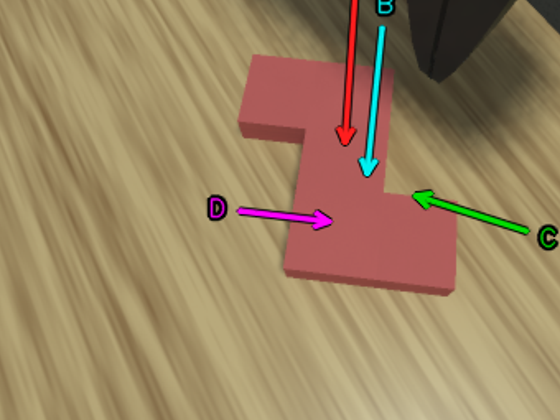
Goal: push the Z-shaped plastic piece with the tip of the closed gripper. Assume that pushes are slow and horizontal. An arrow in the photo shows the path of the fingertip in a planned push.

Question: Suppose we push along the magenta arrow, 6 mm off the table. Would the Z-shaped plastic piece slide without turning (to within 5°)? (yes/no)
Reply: no
